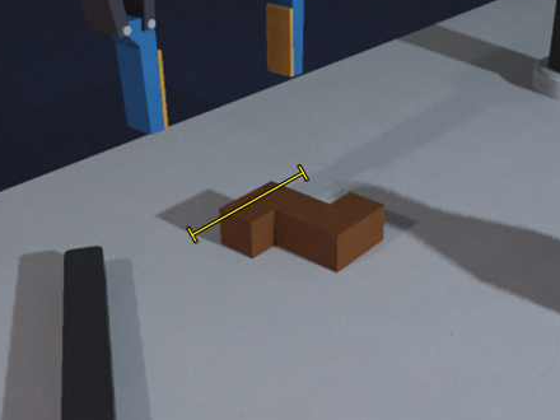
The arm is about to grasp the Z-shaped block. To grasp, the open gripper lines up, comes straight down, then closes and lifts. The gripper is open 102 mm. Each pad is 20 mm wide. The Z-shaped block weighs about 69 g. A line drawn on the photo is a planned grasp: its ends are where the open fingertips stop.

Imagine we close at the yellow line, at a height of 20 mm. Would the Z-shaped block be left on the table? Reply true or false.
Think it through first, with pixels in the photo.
Open fingertips: (192, 234) and (303, 172)
Way in: clear.
The fingers overlap it by 5 mm from their tips.
Width at the pads: 46 mm
Once gripped, the pads press on it head-on.
Weight: about 69 g
Center of mass: (302, 224), 34 mm horizontally from the middle of where it's gripped
The pads can hold that.
Answer: false
